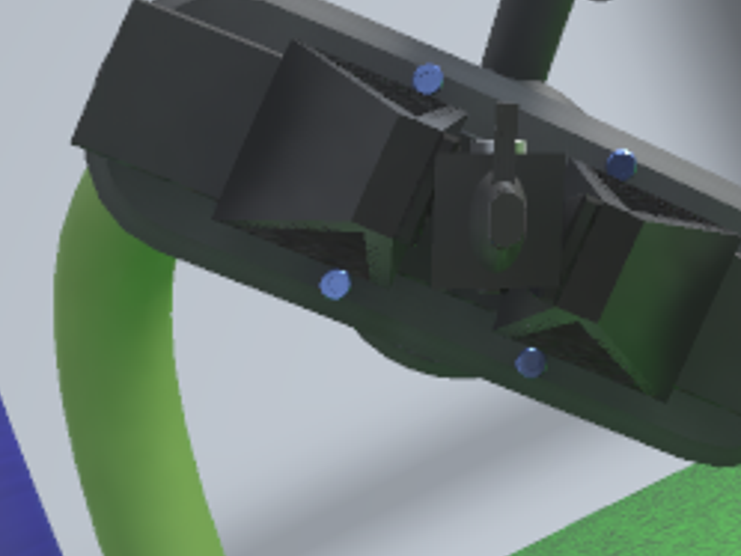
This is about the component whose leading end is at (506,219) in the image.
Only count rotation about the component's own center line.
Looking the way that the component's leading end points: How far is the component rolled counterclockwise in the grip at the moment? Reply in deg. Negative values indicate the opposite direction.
-23

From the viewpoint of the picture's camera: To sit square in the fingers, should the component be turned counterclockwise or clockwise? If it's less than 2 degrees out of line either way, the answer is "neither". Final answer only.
clockwise

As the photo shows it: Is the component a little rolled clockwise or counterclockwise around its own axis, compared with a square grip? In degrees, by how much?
23 degrees counterclockwise

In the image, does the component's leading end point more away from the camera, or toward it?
toward

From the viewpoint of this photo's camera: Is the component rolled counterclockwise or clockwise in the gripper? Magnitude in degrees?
23 degrees counterclockwise
